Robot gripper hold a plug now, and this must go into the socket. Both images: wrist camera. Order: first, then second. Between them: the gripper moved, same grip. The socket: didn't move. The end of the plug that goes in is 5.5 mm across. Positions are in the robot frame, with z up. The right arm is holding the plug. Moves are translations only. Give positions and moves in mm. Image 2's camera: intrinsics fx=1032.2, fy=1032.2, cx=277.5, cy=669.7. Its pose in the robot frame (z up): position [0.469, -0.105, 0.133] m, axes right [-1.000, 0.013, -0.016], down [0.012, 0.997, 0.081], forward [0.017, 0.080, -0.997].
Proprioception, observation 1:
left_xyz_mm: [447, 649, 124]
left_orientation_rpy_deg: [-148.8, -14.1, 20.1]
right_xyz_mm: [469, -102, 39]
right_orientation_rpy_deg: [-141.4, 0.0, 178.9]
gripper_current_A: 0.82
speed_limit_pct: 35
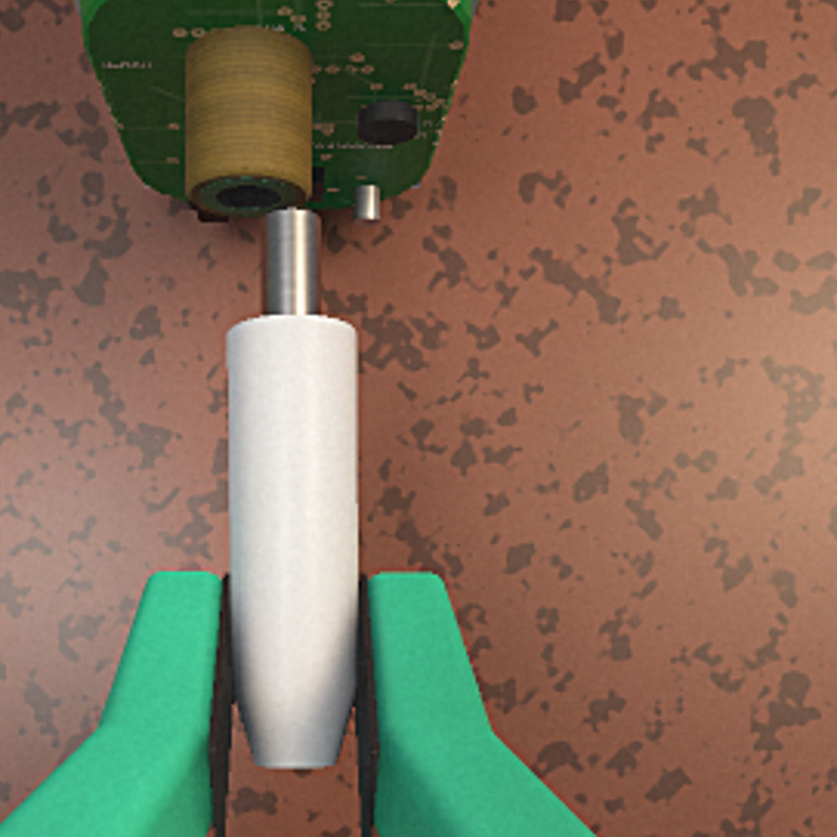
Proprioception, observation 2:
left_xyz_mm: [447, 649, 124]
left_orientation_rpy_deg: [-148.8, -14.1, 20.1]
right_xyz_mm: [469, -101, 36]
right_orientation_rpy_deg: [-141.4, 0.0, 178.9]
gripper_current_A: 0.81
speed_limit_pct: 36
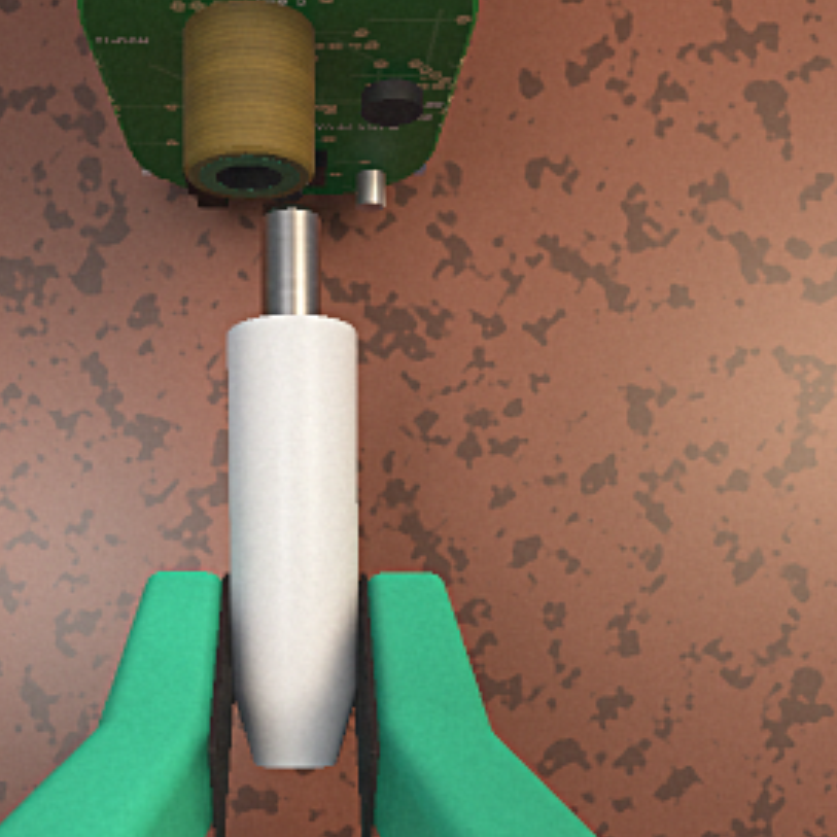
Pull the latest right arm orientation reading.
[-141.4, 0.0, 178.9]

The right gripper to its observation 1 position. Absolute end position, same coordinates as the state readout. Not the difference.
[469, -102, 39]
